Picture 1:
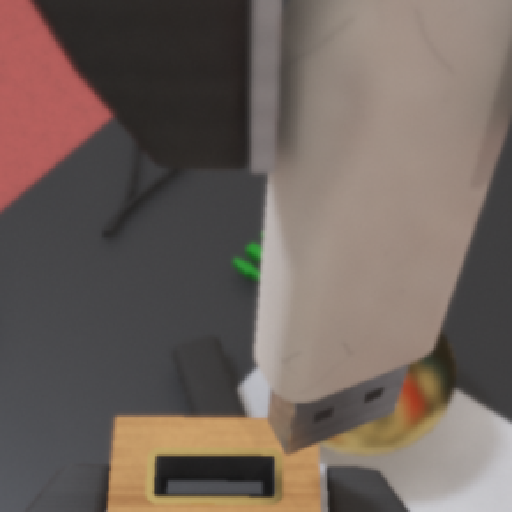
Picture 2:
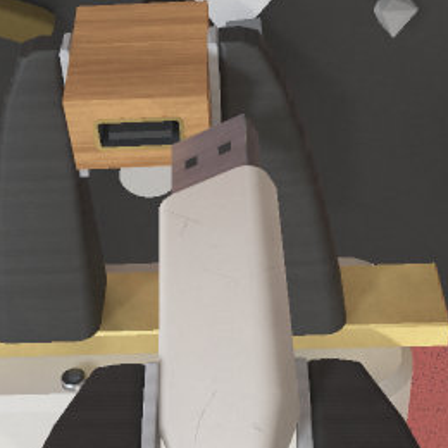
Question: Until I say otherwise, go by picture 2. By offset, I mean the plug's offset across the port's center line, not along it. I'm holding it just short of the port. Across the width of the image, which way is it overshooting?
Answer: To the right.
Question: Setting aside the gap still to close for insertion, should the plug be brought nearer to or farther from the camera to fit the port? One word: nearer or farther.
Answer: farther
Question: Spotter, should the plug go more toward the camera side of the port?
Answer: No
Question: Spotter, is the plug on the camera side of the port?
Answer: Yes
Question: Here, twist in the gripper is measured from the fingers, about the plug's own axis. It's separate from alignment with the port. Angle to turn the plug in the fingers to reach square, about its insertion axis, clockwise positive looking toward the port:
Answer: +25.6°
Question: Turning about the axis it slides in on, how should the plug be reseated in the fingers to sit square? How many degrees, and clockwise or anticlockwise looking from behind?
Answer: 25.6 degrees clockwise
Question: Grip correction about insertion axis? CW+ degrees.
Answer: +25.6°
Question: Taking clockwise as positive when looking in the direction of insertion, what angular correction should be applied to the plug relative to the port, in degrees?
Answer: 25.6°
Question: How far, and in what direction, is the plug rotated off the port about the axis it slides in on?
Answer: 25.6 degrees counterclockwise
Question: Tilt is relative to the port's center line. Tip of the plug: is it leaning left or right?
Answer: Left.
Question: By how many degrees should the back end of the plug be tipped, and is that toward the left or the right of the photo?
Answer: 2.1°, toward the left.
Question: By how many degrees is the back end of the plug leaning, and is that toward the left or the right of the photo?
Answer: 2.1°, toward the right.
